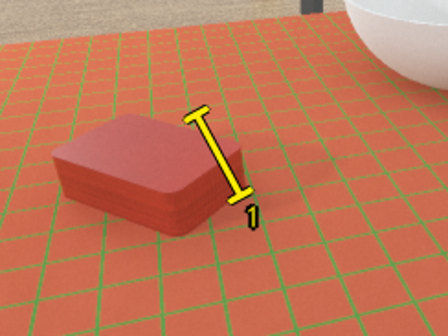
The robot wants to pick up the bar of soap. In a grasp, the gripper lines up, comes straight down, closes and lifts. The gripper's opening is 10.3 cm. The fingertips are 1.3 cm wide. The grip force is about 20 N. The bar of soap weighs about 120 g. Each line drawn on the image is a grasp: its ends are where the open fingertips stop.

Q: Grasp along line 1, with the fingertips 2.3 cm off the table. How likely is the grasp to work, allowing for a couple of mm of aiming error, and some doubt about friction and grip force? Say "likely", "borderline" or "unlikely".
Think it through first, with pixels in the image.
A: Open fingertips: [196, 114] and [240, 195]
Way in: clear.
The fingers overlap it by 0.4 cm from their tips.
They meet a corner or a slope.
That's too steep for friction to hold.
Answer: unlikely
